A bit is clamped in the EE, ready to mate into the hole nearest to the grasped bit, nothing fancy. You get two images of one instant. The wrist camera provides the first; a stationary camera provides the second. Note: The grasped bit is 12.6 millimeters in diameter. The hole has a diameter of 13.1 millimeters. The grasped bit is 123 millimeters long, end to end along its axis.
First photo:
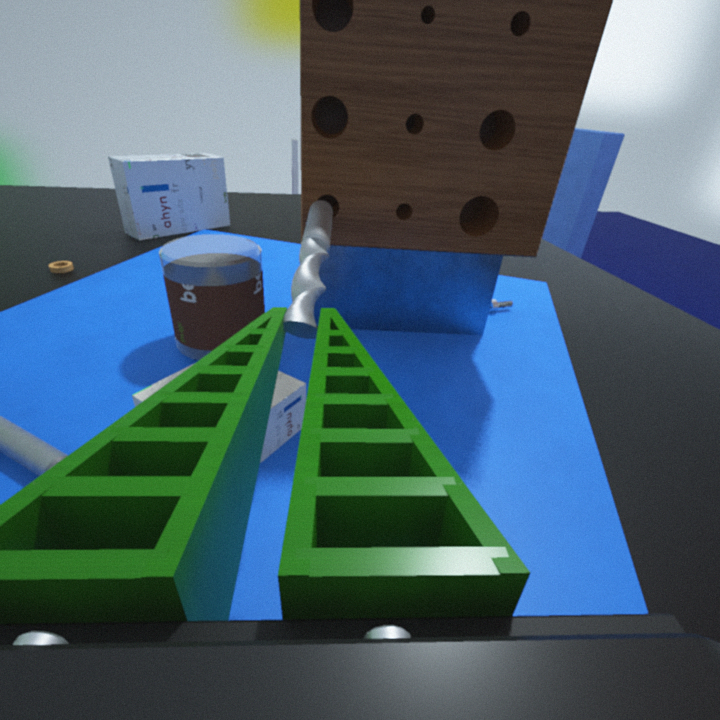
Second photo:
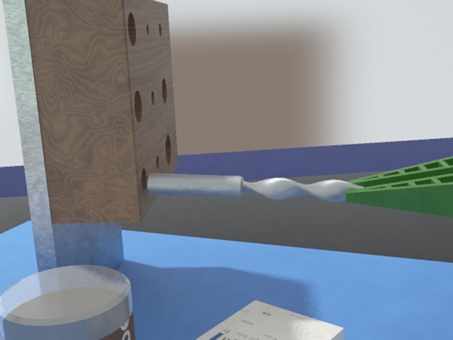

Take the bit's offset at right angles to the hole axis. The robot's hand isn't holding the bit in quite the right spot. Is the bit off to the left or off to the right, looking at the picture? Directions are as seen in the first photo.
It's off to the left.

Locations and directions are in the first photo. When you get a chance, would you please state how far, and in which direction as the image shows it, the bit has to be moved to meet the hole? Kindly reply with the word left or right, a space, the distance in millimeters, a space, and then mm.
right 3.3 mm

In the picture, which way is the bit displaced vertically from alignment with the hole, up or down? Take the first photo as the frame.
Down

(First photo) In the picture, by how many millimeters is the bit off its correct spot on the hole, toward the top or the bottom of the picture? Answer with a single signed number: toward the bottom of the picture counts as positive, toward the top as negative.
+1.8 mm

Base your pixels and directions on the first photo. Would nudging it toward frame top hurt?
No

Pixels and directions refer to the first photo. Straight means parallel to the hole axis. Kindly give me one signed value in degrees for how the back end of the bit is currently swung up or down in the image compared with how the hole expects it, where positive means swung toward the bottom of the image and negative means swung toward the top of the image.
+4°

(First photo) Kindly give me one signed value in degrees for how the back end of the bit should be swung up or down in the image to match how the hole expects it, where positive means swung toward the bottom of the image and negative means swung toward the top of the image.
-4°
